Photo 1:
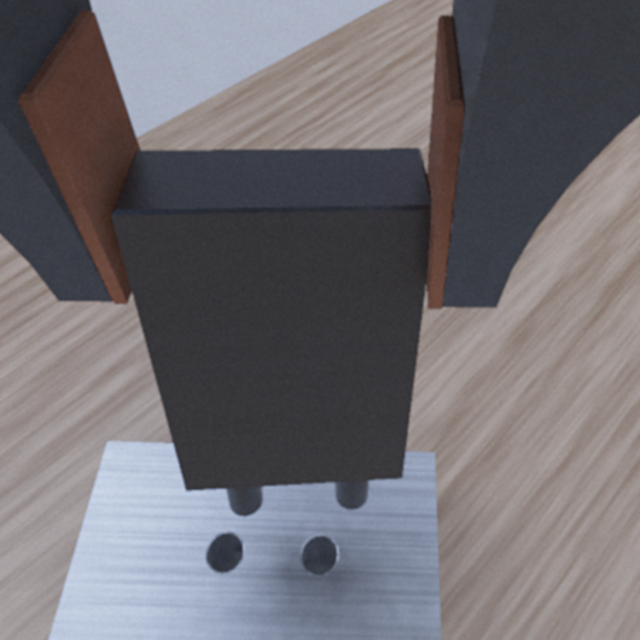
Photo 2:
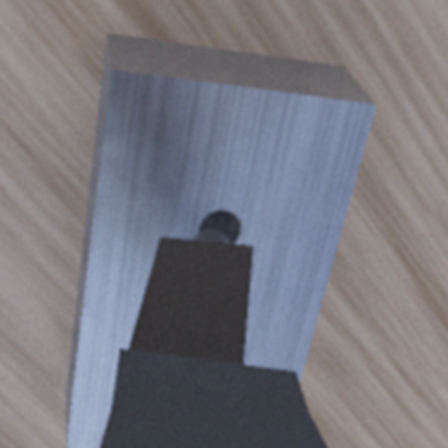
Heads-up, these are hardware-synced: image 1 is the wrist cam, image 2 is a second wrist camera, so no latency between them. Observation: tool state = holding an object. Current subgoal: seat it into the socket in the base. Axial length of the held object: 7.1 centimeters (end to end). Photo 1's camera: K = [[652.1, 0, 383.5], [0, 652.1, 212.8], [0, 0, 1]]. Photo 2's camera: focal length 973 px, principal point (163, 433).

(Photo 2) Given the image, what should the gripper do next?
Swing the object's tail end 10° right and 4° away from the camera, pivoting on its tip. Turn it 6° clockwise, as seen from its tail end. Shift the object 1.7 mm right and 7.3 mm away from the camera. Then slide it straight in.
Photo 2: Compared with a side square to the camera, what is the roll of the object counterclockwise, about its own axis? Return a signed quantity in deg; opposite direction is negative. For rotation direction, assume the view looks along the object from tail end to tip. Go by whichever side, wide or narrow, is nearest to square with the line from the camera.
4
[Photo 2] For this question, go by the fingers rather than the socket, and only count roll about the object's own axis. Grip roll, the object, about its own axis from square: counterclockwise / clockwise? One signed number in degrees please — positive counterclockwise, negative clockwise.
6
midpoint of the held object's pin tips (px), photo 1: (299, 498)
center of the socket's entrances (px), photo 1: (272, 553)
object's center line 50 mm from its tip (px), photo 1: (287, 305)
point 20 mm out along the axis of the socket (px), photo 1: (262, 524)
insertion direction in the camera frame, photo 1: [-0.04, 0.65, 0.76]
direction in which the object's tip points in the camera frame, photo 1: [-0.05, 0.78, 0.62]
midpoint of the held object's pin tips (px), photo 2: (205, 304)
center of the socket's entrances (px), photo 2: (210, 281)
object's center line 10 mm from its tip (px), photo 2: (200, 336)
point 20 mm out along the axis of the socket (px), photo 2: (225, 340)
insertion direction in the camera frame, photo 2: [-0.08, -0.59, 0.81]
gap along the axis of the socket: 20.5 mm
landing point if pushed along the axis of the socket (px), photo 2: (191, 246)
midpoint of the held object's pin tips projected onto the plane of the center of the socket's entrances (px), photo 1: (305, 530)
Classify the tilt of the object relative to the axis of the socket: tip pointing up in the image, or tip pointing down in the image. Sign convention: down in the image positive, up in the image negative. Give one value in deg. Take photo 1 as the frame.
11
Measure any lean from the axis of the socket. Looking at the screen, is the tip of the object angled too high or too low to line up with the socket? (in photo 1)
Too low
